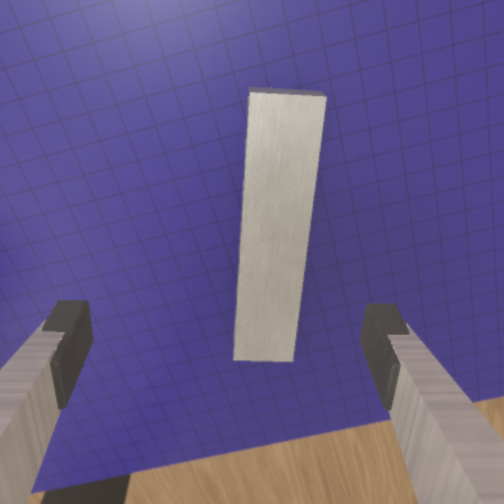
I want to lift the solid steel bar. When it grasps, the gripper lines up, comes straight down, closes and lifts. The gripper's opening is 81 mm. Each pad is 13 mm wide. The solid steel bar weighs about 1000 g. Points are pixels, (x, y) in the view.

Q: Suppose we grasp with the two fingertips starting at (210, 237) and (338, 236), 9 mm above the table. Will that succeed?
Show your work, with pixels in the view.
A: Way in: clear.
The fingers overlap it by 8 mm from their tips.
Width at the pads: 41 mm
Once gripped, the pads press on it head-on.
Weight: about 1000 g
Center of mass: (273, 238), 2 mm horizontally from the middle of where it's gripped
The pads can hold that.
Answer: Yes.
